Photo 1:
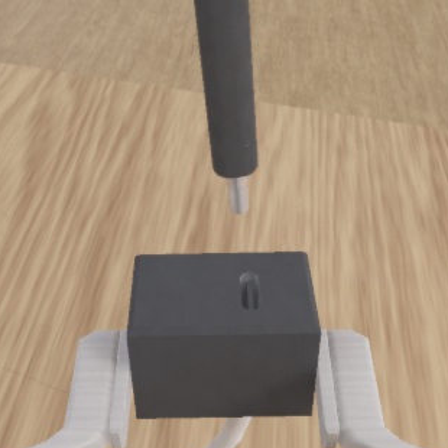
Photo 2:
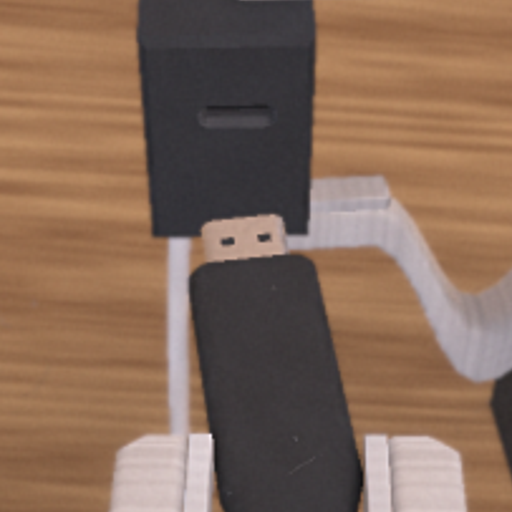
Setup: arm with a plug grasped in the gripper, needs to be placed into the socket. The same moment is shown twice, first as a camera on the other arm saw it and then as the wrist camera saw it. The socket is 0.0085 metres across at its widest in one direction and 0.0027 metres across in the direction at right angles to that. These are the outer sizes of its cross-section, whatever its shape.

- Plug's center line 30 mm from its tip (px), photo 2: (287, 466)
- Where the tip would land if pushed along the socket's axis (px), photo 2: (238, 131)

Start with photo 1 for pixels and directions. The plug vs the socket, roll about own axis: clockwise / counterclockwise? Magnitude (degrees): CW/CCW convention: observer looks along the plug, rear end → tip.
Counterclockwise, 1°

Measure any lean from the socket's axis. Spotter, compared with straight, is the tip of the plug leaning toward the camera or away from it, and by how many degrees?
Away from the camera, 6°
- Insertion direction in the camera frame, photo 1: [0.02, 0.73, 0.68]
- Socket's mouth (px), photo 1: (250, 290)
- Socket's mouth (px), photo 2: (237, 116)
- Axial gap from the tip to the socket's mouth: 16 mm

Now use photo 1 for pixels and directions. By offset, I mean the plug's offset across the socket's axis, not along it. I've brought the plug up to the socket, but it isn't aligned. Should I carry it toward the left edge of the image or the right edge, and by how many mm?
The right edge, 2 mm

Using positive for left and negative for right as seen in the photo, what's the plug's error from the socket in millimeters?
+2 mm
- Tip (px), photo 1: (237, 195)
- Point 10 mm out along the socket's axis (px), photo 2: (239, 174)
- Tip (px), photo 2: (241, 225)

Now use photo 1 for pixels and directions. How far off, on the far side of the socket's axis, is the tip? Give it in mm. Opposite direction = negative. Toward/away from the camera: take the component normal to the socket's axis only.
0
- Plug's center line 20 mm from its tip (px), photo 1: (225, 45)
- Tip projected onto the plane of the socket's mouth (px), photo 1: (236, 291)
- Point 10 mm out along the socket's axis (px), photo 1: (252, 231)

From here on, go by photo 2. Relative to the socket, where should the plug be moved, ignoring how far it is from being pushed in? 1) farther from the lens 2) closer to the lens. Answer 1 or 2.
2

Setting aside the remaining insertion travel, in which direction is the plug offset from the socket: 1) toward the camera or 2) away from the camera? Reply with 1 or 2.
2
